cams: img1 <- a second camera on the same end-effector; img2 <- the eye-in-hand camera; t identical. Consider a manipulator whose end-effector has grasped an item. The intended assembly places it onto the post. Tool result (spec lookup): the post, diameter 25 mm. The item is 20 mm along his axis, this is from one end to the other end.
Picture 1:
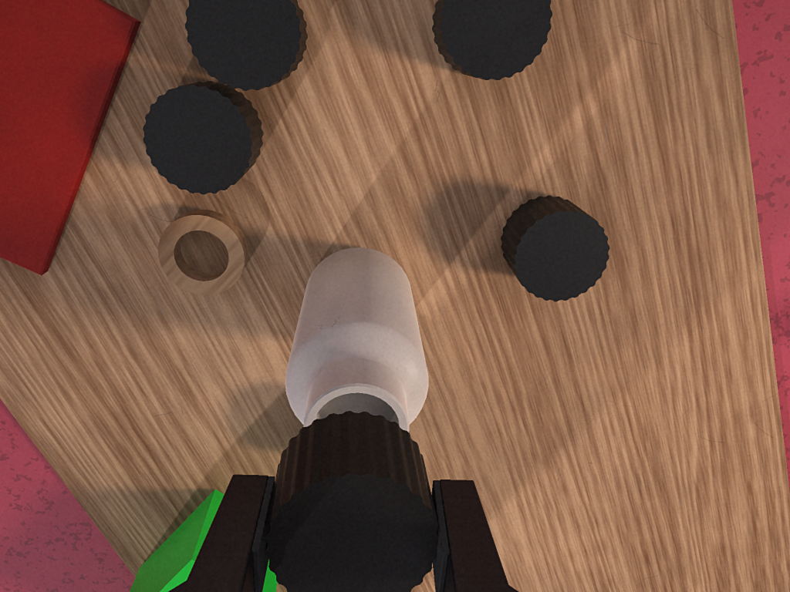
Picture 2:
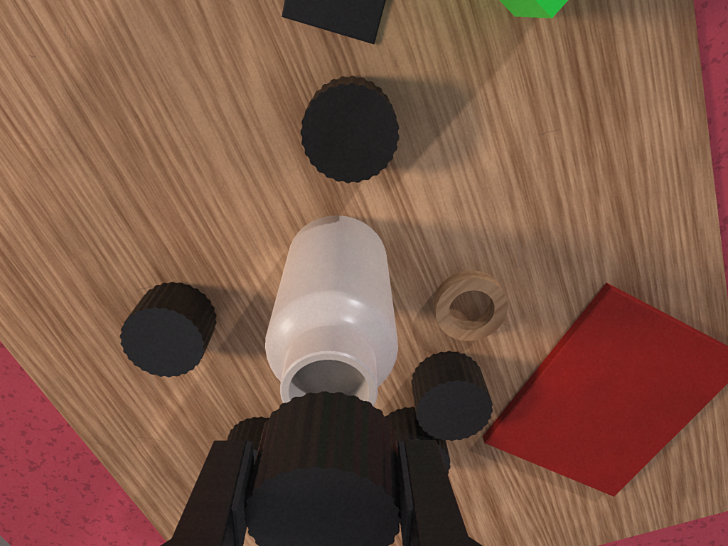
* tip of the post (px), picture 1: (356, 430)
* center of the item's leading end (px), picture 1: (351, 475)
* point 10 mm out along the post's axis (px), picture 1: (356, 457)
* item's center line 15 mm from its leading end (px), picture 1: (353, 525)
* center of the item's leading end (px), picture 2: (329, 443)
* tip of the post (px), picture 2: (328, 392)
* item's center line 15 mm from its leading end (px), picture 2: (324, 499)
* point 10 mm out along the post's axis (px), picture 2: (327, 419)
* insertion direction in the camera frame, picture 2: [-0.02, -0.44, 0.90]
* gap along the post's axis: 16.9 mm
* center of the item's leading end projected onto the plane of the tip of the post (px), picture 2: (332, 395)
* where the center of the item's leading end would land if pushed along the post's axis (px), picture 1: (353, 427)

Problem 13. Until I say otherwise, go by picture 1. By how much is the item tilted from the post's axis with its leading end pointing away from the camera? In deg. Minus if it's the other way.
3

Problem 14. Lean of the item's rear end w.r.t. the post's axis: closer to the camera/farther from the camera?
closer

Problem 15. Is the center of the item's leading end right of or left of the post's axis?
left

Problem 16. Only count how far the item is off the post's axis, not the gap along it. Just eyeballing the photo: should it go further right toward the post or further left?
It should go further right.

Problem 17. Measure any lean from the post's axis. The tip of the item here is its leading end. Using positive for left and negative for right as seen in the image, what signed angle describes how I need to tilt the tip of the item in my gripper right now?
-2°

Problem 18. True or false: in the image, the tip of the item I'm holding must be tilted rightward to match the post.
True

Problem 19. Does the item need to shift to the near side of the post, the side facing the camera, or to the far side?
far

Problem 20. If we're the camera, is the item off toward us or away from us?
toward us

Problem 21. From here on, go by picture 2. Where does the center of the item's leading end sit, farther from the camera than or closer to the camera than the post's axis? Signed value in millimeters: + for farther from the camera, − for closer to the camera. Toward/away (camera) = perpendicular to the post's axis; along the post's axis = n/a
0.7

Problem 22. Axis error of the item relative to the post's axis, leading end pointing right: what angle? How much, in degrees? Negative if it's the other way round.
2

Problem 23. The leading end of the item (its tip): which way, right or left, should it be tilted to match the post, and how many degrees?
Left, 2°
